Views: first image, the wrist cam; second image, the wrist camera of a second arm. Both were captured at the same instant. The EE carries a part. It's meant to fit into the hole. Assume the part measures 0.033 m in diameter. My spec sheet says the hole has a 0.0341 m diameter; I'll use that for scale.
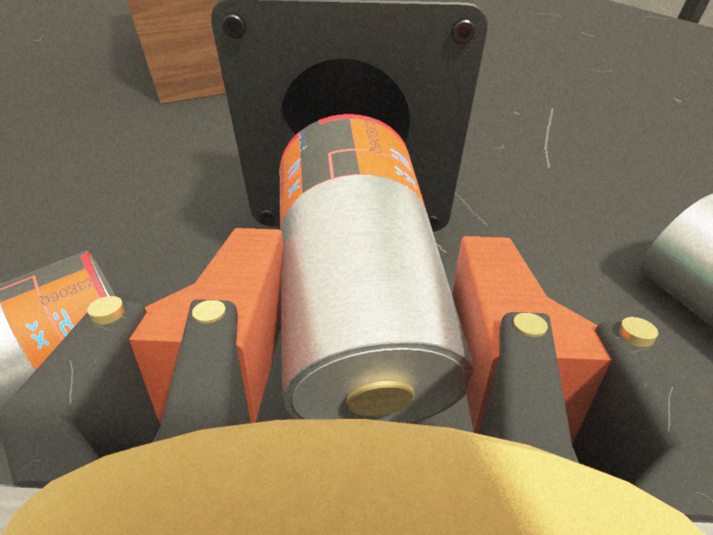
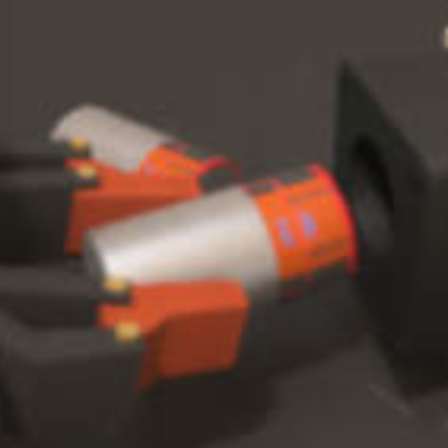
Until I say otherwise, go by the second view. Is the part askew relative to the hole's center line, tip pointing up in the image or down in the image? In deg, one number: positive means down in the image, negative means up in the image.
-7
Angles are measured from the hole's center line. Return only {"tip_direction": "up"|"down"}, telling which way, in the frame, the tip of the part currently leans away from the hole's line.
{"tip_direction": "up"}
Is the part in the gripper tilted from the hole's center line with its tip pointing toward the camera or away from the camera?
away
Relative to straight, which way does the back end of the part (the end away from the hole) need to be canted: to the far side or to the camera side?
Far side
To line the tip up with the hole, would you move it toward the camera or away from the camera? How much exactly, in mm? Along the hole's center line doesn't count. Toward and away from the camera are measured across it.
toward, 2.9 mm
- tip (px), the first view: (345, 172)
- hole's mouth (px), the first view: (345, 123)
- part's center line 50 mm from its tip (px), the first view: (371, 340)
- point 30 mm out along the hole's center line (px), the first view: (336, 195)
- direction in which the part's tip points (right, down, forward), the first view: [-0.11, -0.76, 0.64]
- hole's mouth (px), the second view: (370, 195)
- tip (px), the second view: (325, 223)
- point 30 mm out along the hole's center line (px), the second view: (265, 214)
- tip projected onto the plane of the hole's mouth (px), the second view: (370, 214)
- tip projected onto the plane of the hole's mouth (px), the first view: (348, 143)
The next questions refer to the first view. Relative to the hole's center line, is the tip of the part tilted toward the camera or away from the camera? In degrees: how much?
toward, 1°
